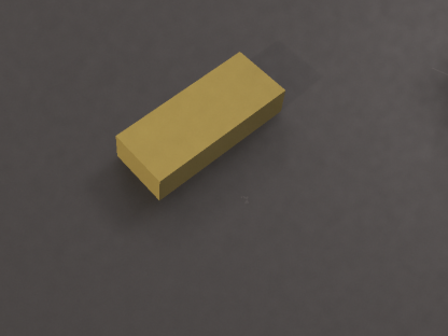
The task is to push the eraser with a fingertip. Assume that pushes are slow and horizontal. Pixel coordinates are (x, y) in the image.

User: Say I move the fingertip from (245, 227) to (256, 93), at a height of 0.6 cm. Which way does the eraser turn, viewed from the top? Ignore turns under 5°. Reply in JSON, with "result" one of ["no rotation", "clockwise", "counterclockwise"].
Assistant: {"result": "counterclockwise"}
